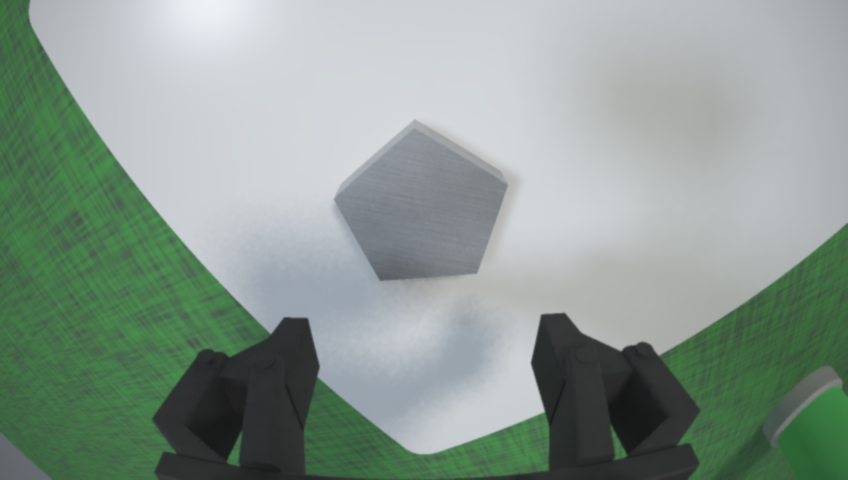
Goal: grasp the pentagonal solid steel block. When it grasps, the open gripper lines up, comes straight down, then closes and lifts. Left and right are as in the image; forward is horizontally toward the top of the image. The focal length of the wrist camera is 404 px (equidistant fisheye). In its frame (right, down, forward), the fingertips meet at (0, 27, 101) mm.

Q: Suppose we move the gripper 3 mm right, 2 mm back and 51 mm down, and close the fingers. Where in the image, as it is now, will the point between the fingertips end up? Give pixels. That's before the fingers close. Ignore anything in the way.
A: (430, 251)

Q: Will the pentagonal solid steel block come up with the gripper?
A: Yes.
